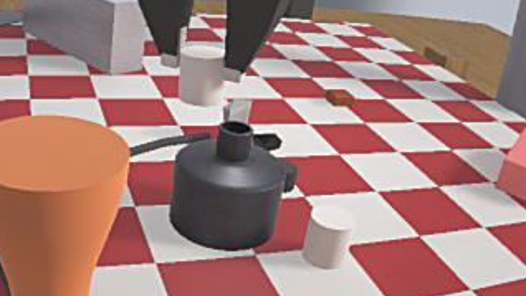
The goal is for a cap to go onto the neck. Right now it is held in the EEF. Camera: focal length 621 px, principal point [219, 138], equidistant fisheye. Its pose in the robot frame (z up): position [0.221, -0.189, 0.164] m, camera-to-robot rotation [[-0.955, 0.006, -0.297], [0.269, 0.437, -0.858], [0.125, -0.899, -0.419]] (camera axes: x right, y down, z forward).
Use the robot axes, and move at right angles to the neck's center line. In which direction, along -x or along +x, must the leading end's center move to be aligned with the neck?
-x
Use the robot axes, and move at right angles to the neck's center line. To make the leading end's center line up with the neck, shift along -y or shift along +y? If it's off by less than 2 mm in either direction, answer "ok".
+y
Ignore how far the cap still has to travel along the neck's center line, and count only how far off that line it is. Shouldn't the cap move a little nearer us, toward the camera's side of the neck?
Yes
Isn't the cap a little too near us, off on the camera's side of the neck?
No
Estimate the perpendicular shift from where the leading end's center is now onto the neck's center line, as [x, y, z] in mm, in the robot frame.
[-15.3, 10.9, 0.0]
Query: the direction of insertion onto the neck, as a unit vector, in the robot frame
[0.00, 0.00, -1.00]
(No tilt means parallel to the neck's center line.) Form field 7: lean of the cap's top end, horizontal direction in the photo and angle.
Left, 3°
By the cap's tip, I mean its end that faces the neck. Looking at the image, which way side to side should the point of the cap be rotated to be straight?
Left
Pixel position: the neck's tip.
[236, 127]
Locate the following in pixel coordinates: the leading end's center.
[200, 98]
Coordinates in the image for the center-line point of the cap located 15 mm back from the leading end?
[202, 67]
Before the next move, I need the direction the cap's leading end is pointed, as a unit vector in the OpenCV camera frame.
[-0.07, 0.91, 0.40]
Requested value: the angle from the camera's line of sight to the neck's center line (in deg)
66°
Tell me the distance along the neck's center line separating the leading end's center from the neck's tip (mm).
9.7 mm
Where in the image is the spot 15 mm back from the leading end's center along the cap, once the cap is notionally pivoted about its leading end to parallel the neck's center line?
[204, 67]
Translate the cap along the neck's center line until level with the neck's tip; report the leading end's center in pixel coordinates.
[198, 117]
